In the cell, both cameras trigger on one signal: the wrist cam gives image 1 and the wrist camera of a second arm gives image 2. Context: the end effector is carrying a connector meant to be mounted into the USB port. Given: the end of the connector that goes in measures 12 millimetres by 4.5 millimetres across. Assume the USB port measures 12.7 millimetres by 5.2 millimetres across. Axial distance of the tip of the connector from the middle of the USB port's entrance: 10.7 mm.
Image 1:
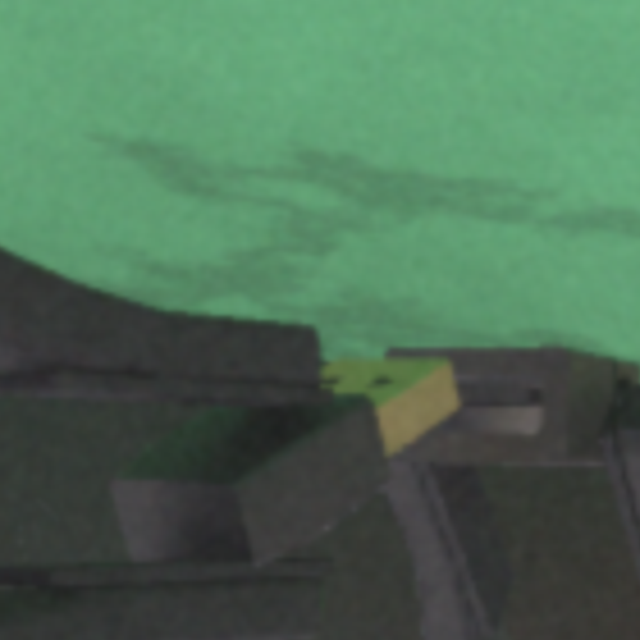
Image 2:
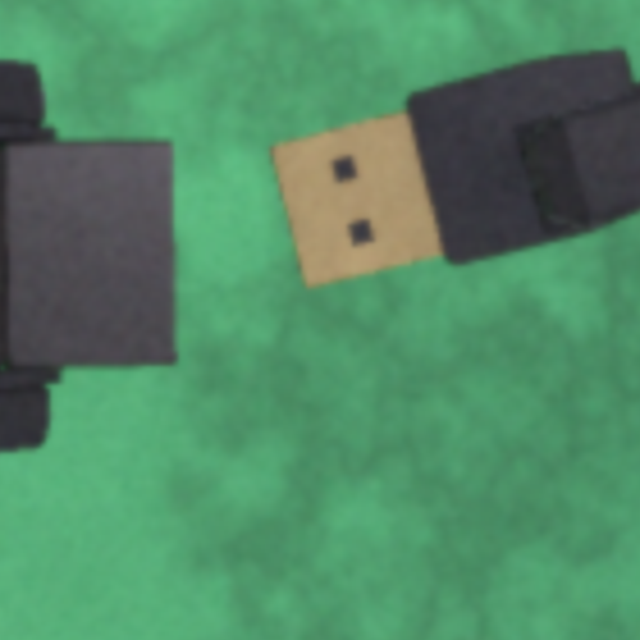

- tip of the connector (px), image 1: (399, 382)
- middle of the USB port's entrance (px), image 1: (474, 404)
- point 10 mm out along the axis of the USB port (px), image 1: (432, 399)
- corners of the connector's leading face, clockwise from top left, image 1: (337, 357), (451, 358), (461, 407), (349, 404)
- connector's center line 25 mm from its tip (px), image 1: (218, 500)
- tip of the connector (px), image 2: (292, 217)
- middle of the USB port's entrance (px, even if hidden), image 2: (165, 253)
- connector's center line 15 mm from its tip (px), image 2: (467, 171)
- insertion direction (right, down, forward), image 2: [-0.98, 0.02, -0.20]
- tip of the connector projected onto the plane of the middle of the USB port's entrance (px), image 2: (162, 219)
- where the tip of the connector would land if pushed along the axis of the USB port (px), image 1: (445, 388)

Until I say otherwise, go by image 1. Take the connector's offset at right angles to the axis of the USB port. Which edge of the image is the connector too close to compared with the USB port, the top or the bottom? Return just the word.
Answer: top

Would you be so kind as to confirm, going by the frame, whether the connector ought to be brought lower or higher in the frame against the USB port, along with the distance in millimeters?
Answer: Lower, 1.1 mm

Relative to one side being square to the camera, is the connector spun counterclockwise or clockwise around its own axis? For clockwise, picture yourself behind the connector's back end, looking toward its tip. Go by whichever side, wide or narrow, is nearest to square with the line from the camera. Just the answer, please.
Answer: clockwise

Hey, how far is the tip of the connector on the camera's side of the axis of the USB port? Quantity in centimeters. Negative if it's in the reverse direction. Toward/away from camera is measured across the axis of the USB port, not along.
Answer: -0.30

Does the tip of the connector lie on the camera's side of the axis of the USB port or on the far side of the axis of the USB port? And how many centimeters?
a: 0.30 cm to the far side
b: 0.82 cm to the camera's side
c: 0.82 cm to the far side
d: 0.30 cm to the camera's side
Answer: a

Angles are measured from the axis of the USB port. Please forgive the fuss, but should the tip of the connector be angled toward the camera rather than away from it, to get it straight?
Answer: No

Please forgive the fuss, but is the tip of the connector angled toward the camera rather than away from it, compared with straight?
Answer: Yes

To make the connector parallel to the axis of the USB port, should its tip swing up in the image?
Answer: no

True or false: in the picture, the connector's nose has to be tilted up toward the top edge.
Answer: False

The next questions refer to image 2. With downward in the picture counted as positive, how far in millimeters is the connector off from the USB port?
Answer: -2.8 mm

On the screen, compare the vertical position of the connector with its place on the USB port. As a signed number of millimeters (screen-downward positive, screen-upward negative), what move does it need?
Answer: +2.8 mm
